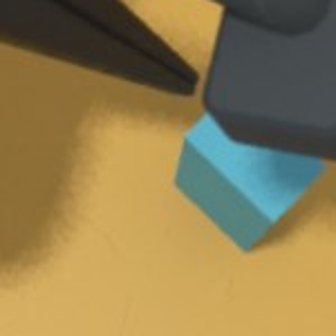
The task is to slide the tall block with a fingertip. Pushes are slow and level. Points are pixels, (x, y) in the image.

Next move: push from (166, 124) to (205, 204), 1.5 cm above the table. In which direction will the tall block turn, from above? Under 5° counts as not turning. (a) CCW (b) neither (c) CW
a
